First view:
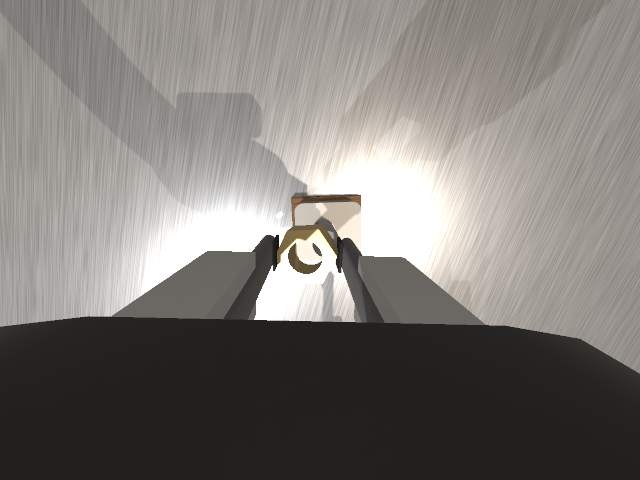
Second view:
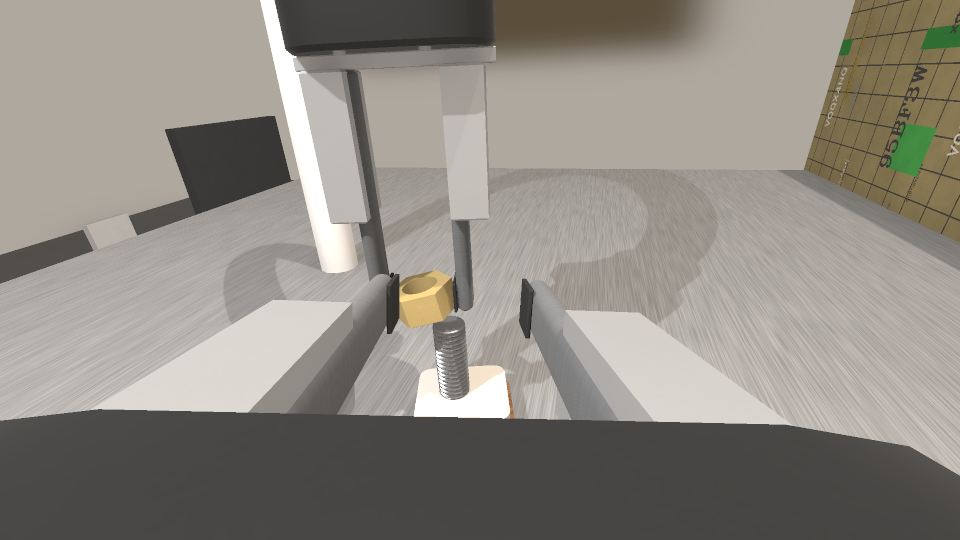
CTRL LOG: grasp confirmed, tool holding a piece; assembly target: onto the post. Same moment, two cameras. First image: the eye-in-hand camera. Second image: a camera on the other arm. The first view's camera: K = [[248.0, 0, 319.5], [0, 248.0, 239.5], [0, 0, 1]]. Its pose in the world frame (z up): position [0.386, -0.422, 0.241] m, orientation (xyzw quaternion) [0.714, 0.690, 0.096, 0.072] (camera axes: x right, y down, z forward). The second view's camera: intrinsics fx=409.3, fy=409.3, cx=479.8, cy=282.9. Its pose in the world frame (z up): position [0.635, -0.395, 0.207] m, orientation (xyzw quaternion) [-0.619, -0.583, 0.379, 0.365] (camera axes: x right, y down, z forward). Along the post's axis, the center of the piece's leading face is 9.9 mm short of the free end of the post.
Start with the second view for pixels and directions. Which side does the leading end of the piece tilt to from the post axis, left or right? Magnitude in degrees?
10.4° right

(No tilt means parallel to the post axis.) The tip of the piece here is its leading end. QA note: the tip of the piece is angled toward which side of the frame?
Right

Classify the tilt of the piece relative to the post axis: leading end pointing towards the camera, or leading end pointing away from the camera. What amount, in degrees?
1.7° towards
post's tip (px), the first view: (326, 244)
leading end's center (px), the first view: (310, 249)
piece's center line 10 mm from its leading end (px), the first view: (307, 254)
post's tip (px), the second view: (448, 323)
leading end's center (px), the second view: (428, 310)
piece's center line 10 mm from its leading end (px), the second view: (423, 295)
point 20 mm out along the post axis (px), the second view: (445, 293)
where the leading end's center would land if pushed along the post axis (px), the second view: (429, 325)
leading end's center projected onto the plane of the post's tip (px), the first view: (310, 245)

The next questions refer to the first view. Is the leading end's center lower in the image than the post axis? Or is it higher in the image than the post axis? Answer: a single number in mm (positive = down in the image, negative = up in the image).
1

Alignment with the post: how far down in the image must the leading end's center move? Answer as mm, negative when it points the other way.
-1
